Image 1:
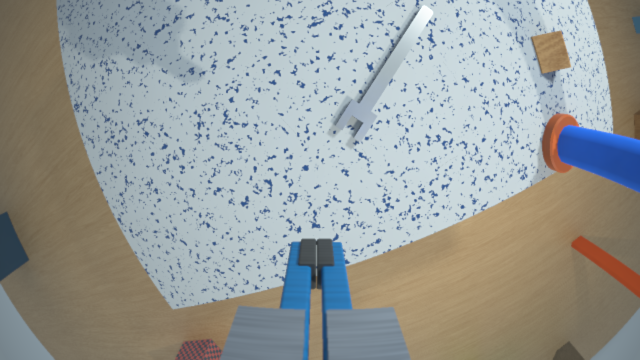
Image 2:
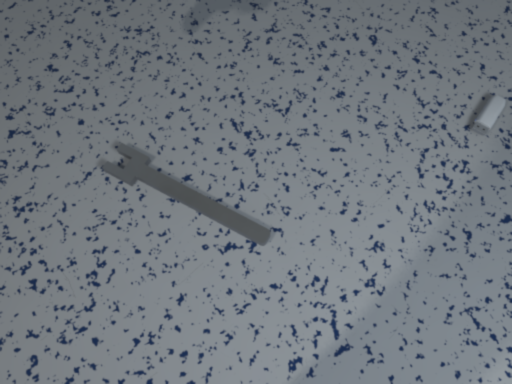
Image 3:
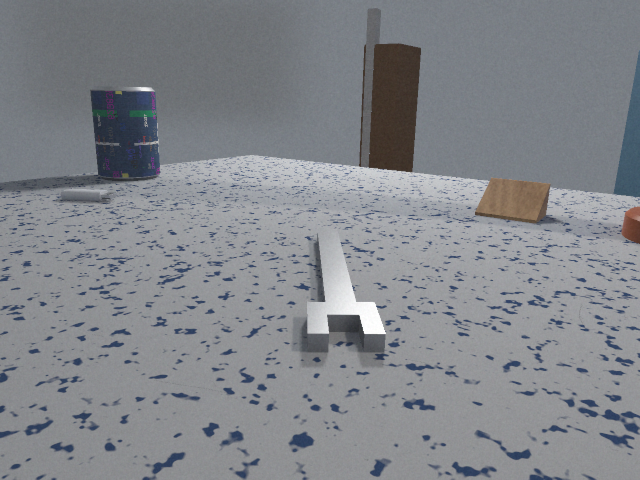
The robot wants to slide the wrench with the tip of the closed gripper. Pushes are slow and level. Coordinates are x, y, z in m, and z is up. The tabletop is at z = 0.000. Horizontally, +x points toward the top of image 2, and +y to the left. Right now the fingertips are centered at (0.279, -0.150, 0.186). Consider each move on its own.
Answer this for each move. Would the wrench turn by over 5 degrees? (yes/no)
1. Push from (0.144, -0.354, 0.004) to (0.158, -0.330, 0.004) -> no
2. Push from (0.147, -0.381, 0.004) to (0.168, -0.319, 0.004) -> no
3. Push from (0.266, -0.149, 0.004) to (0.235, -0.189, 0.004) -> no
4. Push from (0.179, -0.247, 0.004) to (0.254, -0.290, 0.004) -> yes
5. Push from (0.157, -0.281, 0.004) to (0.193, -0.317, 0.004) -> yes
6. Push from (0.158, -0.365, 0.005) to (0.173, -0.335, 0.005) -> no
